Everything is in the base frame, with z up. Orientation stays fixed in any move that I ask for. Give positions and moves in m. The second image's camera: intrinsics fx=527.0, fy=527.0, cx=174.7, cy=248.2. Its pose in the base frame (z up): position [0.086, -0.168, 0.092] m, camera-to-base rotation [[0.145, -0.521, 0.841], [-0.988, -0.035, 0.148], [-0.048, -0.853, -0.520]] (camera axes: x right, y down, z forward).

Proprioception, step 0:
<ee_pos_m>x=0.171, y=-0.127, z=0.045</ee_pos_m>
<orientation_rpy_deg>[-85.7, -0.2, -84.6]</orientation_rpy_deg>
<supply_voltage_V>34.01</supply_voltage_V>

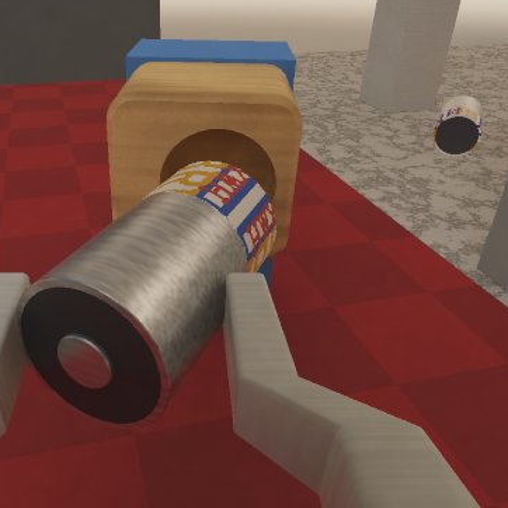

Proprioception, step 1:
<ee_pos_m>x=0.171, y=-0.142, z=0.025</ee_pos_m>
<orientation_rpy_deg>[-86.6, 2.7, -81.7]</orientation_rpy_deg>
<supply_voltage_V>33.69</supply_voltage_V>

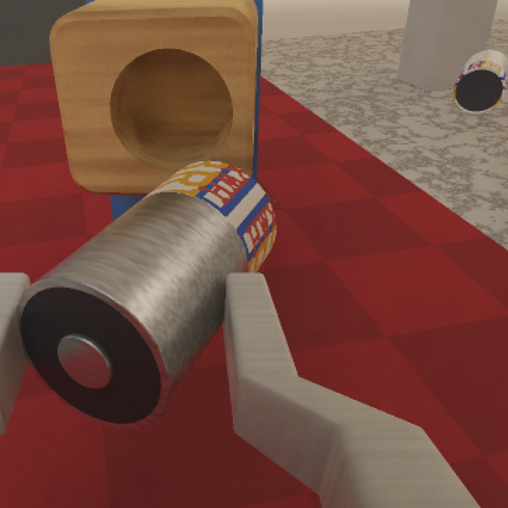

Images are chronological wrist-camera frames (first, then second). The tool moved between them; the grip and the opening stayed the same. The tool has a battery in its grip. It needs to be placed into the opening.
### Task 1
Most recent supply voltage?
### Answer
33.69 V
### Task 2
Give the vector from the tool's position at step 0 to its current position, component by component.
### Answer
x=0.000, y=-0.015, z=-0.020
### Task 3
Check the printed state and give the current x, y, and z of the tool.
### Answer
x=0.171, y=-0.142, z=0.025
